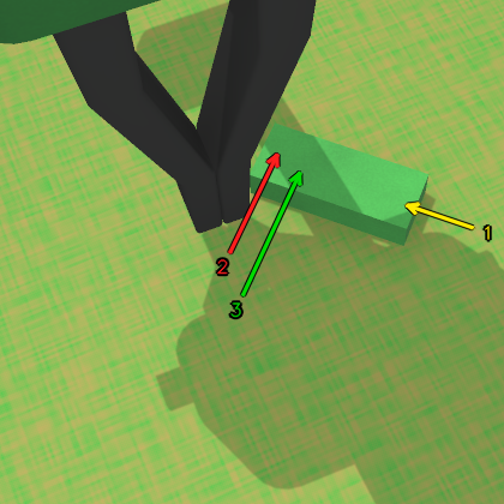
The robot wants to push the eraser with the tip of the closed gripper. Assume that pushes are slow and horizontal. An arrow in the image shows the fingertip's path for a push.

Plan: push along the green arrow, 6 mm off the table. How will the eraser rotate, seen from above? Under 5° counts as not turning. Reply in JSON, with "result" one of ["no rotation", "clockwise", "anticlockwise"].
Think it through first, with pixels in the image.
The push goes from [243, 294] to [299, 173].
In the image, it goes mostly up.
The center of mass is at [338, 183].
The push's line passes left of the center of mass.
Pushing up, left of the center of mass, turns it clockwise.
Answer: {"result": "clockwise"}
